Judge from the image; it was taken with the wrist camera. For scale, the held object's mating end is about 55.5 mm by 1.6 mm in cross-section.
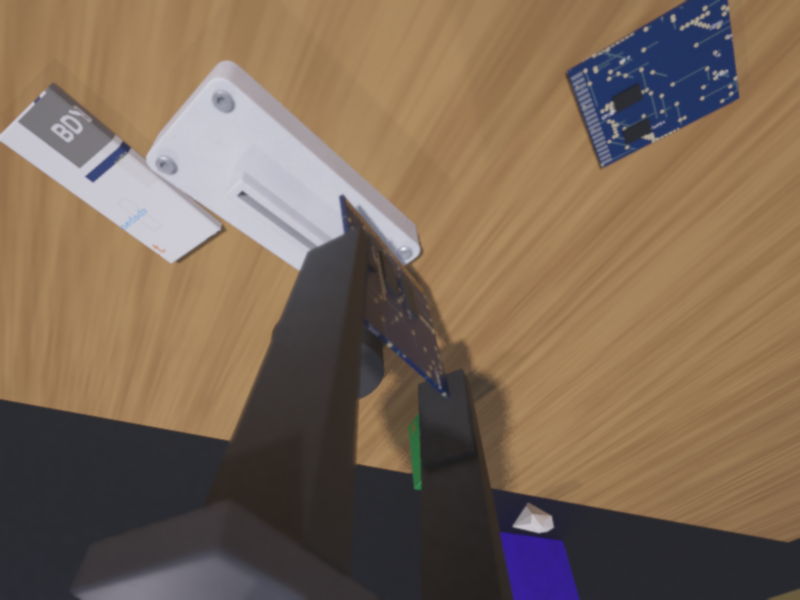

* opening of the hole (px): (307, 242)
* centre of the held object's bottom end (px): (386, 248)
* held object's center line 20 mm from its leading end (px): (395, 292)
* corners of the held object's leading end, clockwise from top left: (339, 197), (344, 194), (422, 288), (419, 290)
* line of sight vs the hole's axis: 39°
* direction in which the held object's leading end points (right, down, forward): [-0.16, -0.76, 0.63]
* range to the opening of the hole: 18.3 cm
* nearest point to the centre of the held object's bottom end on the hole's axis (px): (305, 260)
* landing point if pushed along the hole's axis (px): (384, 231)
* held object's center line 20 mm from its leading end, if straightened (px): (389, 289)

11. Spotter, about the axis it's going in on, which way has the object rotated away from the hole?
Clockwise

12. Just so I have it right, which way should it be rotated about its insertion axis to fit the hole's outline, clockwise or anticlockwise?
Anticlockwise

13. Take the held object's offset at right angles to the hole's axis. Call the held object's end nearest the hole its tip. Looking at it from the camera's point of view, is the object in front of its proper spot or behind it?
front

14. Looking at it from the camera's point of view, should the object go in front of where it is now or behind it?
behind

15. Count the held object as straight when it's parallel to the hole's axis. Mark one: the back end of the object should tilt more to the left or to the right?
left

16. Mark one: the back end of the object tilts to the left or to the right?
right

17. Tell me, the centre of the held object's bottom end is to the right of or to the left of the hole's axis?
right

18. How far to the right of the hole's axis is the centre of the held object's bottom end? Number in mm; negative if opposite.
+27

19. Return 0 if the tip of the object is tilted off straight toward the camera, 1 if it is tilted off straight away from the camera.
0

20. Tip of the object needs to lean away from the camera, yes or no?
Yes
